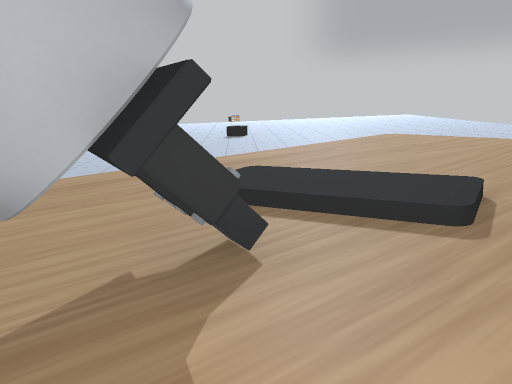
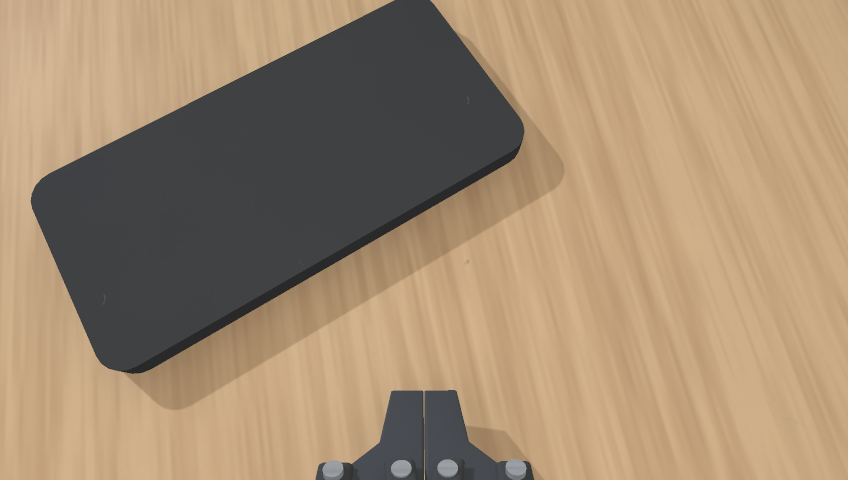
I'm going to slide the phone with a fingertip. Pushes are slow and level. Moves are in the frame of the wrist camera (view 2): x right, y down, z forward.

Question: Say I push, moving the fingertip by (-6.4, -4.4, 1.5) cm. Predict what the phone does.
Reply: It slides, and turns clockwise by about 20° (seen from above).

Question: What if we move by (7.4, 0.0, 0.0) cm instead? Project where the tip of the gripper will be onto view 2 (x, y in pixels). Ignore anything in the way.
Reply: (698, 407)
